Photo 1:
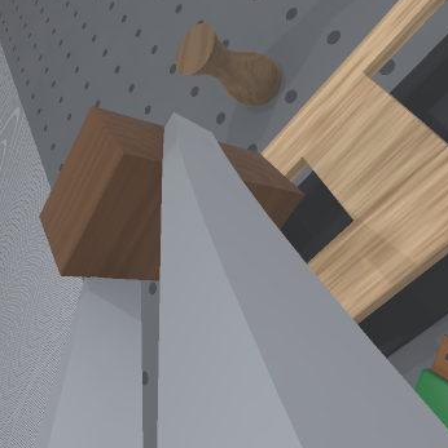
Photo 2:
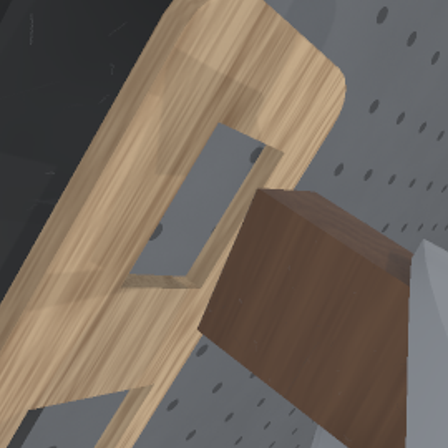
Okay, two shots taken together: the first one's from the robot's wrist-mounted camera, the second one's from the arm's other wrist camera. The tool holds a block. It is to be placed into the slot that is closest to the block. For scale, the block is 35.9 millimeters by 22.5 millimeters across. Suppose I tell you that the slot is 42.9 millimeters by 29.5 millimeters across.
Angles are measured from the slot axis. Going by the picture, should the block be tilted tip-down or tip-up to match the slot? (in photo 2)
tip-up

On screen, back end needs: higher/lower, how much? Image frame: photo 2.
Lower, 3°

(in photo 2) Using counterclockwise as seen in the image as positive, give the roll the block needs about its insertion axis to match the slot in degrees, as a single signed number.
-9

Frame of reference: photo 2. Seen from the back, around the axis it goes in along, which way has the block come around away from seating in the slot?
Counterclockwise

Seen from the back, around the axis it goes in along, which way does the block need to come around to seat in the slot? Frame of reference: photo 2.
Clockwise

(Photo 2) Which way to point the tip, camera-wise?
Toward the camera.

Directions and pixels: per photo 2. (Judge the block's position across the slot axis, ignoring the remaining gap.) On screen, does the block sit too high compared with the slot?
No

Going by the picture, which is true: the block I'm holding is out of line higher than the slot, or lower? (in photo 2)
lower

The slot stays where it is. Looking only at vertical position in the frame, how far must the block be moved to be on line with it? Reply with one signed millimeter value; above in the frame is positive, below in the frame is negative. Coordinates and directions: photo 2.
+0.8 mm
